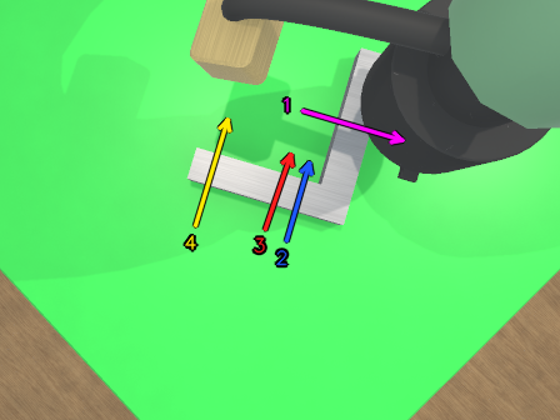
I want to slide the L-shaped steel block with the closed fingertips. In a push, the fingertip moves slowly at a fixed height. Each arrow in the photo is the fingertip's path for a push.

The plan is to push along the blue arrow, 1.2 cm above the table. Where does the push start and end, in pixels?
From (286, 240) to (309, 163)

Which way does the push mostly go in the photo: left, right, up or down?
up

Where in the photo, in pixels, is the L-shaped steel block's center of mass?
(309, 156)

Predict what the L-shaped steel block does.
It slides along with almost no turn.
